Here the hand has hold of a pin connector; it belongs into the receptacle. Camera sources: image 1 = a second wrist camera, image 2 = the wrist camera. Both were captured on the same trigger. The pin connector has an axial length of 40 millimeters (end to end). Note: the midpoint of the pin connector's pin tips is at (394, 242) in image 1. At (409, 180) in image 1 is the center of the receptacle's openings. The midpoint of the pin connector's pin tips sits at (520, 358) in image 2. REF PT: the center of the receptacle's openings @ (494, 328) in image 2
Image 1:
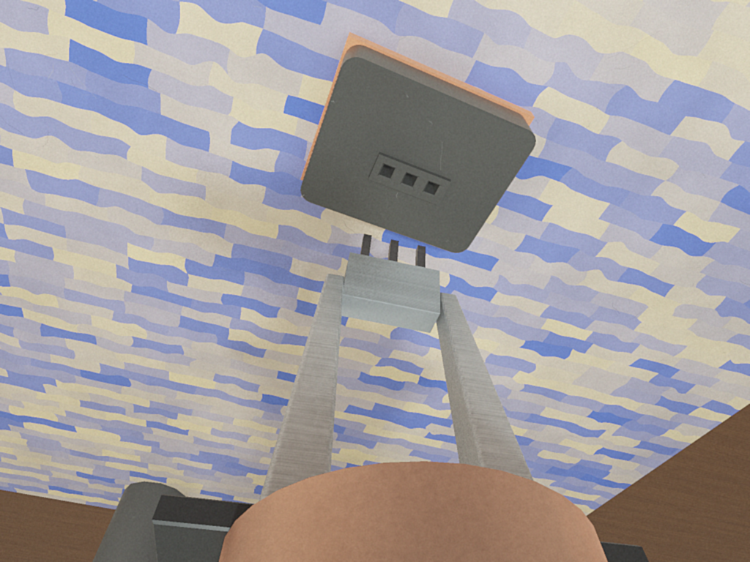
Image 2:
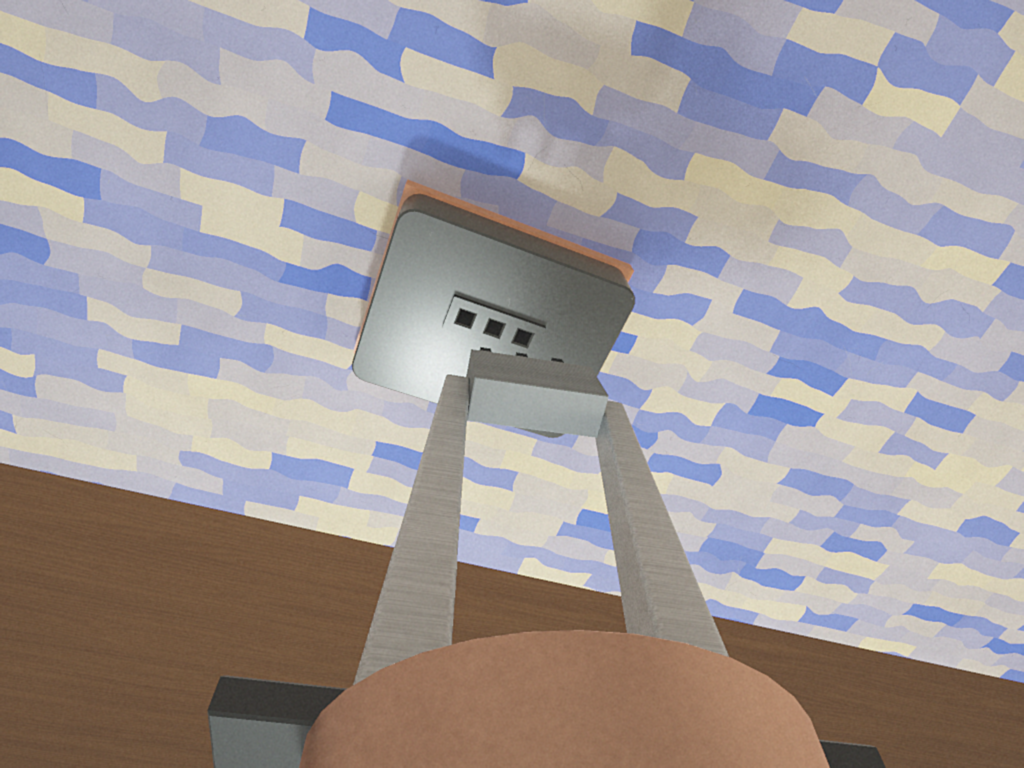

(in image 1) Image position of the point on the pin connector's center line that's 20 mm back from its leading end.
(391, 276)
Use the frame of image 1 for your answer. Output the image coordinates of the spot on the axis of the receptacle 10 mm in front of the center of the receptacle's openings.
(410, 190)
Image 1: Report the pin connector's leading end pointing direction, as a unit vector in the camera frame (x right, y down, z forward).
[0.10, -0.73, 0.67]
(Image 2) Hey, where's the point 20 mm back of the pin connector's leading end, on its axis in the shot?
(528, 381)
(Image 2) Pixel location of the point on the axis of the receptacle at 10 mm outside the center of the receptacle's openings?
(494, 340)
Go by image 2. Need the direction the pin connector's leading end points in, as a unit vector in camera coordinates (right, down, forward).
[-0.10, -0.37, 0.92]
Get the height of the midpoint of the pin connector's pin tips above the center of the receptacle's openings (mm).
41.0
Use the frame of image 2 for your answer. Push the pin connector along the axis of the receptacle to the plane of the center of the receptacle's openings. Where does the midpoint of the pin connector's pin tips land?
(514, 307)
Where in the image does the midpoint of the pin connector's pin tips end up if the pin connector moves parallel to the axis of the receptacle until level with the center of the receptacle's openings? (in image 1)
(393, 196)
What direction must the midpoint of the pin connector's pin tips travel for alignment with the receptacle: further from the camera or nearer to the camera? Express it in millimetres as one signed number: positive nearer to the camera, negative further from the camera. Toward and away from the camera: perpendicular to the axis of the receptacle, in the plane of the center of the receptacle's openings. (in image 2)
-8.2
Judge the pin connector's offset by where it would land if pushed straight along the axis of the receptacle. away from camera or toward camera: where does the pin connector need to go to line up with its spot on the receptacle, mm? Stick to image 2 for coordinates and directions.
away from camera, 8.2 mm
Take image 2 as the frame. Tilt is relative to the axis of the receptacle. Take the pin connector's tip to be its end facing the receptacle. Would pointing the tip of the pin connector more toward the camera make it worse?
No
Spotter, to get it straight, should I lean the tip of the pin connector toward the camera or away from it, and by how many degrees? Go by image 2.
Toward the camera, 8°
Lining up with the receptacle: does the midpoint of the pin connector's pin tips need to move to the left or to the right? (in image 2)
left
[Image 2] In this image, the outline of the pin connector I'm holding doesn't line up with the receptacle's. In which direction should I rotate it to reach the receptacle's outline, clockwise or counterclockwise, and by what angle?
Clockwise, 10°.
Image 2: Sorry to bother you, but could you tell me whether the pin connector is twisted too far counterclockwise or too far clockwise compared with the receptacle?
Counterclockwise
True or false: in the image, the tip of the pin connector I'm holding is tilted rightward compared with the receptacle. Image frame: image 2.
False
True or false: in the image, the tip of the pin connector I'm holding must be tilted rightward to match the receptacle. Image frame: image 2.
True
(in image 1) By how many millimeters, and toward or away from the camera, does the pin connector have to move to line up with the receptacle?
8.2 mm toward the camera.
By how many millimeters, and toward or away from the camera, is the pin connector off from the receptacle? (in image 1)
8.2 mm away from the camera.
